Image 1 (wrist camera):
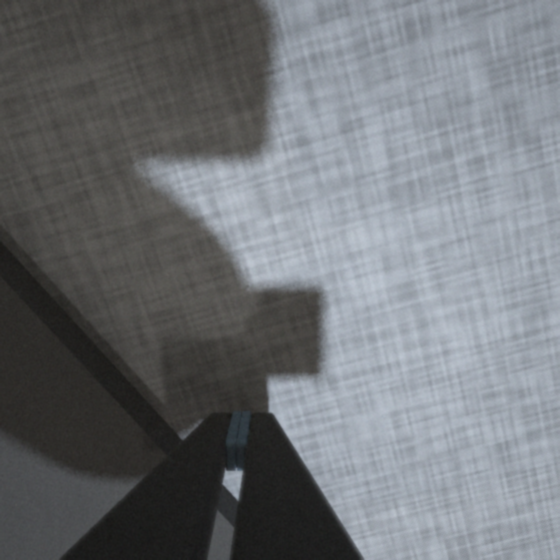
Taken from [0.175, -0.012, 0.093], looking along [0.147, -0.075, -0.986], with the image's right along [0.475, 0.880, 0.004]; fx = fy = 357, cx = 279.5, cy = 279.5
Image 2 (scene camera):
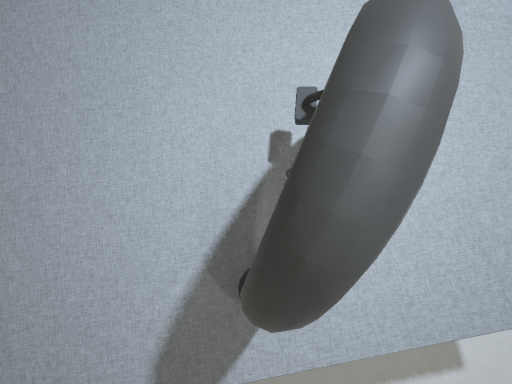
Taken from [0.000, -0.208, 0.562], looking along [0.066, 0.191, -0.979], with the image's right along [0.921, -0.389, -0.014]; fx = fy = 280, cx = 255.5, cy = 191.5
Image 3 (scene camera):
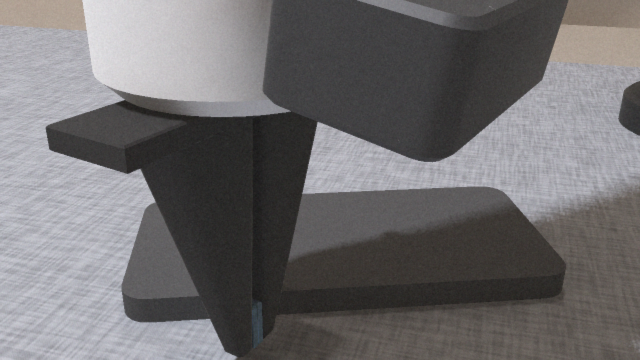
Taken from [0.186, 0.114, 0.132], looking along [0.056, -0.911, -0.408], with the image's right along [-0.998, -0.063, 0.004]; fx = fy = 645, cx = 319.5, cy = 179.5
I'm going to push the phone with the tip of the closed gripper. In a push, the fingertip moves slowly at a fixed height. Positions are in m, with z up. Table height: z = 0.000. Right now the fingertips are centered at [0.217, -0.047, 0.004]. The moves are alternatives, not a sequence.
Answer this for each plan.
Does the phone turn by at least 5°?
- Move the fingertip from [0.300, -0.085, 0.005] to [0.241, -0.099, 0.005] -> No
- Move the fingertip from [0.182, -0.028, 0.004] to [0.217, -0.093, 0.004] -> Yes
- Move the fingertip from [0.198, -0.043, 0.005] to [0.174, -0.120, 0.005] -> Yes
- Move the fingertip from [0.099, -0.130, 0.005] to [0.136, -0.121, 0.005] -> No
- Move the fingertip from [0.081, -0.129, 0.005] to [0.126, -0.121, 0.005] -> No
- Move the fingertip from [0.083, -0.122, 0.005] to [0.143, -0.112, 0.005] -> No
